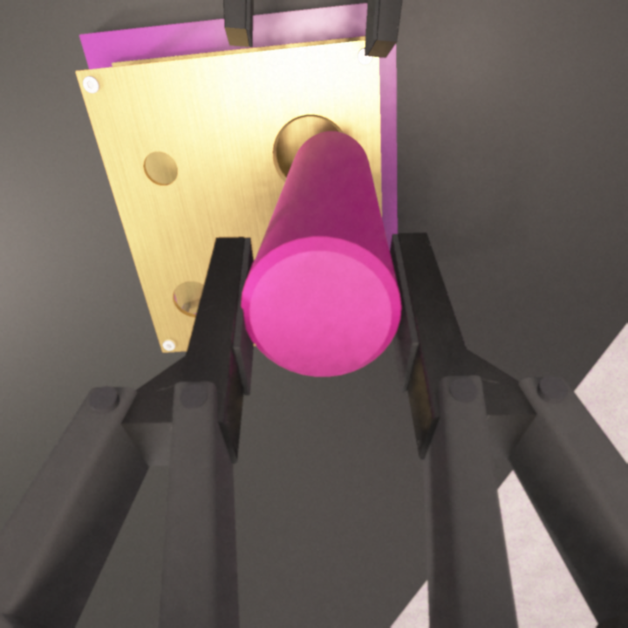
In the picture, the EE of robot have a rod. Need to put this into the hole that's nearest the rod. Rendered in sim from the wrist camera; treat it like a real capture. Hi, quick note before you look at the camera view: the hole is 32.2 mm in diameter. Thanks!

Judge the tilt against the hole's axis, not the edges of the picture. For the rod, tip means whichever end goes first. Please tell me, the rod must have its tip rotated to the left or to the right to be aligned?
To the left.
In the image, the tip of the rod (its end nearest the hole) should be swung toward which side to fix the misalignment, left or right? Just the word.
left
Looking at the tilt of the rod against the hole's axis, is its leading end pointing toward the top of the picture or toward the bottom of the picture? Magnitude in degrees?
down, 2°
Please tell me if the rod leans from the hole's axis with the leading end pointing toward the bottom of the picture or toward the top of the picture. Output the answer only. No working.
down
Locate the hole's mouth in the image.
(310, 154)
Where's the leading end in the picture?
(331, 170)
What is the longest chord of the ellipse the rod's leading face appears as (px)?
68 px
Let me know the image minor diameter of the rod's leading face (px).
67 px
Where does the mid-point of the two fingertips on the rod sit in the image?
(321, 262)
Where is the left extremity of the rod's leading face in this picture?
(297, 170)
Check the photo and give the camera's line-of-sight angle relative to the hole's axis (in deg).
13°
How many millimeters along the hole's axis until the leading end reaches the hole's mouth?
Unclear from nearly end-on: probably 20 to 45 mm. A side view would settle it.
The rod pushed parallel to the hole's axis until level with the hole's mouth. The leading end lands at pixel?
(330, 156)
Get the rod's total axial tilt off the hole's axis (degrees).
3°
